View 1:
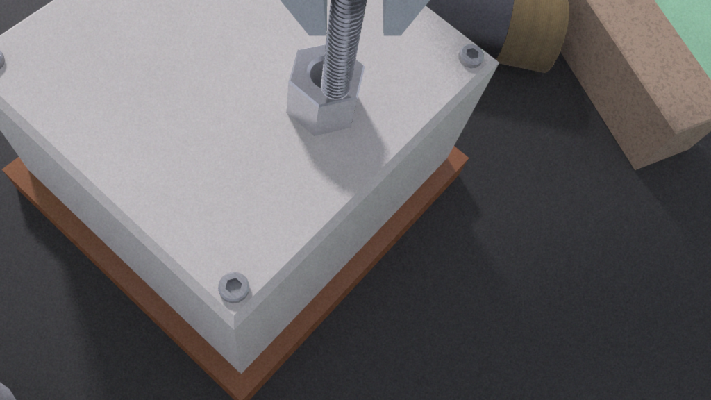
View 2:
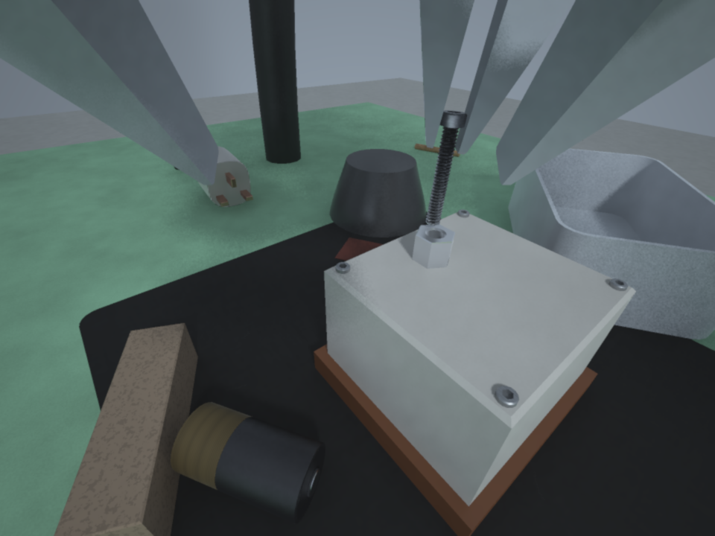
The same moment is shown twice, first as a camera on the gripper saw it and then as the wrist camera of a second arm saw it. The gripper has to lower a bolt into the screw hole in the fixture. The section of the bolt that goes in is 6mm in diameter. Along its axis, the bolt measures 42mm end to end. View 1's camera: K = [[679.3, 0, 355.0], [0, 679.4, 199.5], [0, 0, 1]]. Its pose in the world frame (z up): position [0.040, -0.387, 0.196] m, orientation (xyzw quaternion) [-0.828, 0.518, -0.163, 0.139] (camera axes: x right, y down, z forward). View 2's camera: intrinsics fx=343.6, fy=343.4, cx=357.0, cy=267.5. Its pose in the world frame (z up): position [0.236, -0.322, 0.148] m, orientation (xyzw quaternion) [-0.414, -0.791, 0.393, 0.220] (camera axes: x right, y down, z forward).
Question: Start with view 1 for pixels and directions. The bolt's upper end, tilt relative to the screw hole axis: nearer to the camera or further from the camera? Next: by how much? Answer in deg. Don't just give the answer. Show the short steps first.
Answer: If it were straight, the bolt would be seen about 34° from end-on
It's seen about 28° from end-on
Its upper end leans 34 - 28 = 6° nearer to the camera, so its tip points further from the camera
So: 6 degrees nearer

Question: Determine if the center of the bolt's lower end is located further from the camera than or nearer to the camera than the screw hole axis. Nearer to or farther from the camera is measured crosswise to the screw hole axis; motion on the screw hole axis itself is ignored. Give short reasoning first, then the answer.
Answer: View 1: tip at x=335, y=87, screw hole at x=327, y=72
View 2: tip at x=432, y=222, screw hole at x=435, y=233
Let g be the gap along the axis, d the offset away from view 1's camera, and s the offset to the right in view 1
s ≈ 2.1 mm
In view 1 it looks -2.7 mm out along the axis: 0.57 g + 0.82 d - 0.01 s = -2.7
In view 2 it looks 3.9 mm out along the axis: 0.87 g - 0.49 d + 0.01 s = 3.9
Solving: g = 1.9 mm, d = -4.6 mm
So: nearer

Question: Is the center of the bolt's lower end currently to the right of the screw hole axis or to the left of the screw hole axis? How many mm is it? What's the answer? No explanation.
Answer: 2.1 mm right

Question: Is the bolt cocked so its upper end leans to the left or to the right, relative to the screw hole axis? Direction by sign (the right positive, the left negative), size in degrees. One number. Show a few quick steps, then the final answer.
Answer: Tip at x=335, y=87
20 mm back along its center line: x=343, y=33
If it were straight, that would be at x=346, y=25
The difference has a component of 1.6 px to the left
At about 5.7 px/mm, that's 1.6 / 5.7 = 0.3 mm
Its upper end leans asin(0.3 / 20) = 1° that way, so its tip points to the right
So: -1
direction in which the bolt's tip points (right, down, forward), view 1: [-0.10, 0.32, 0.94]
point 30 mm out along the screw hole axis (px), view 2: x=449, y=159
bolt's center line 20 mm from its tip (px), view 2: x=441, y=175
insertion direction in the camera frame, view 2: [-0.02, 0.80, 0.59]
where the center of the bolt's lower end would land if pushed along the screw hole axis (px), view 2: x=431, y=226
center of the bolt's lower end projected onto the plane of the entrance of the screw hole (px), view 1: x=334, y=92
